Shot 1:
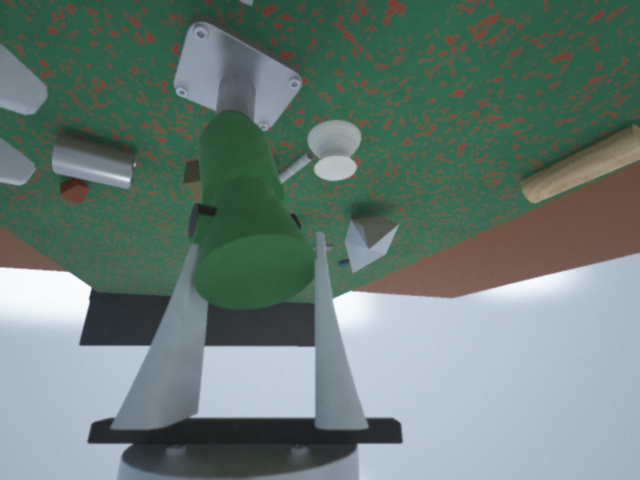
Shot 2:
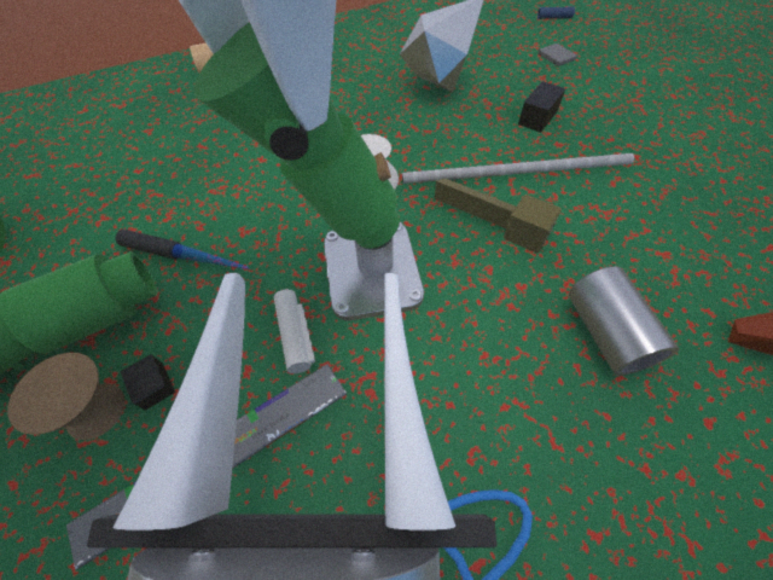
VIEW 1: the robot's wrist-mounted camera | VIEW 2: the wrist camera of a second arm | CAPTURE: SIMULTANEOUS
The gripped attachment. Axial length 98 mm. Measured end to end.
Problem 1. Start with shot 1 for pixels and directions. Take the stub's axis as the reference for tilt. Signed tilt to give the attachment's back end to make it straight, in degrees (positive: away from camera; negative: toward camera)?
+23°
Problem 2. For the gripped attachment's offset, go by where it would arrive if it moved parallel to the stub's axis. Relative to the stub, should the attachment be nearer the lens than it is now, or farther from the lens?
Nearer
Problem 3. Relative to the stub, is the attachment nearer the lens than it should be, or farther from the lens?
Farther
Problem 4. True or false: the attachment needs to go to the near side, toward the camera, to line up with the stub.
True
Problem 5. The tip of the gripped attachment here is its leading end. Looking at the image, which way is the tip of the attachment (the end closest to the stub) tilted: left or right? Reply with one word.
left
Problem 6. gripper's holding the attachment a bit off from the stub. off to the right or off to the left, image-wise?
to the left
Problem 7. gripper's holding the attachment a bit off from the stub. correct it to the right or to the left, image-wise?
to the right
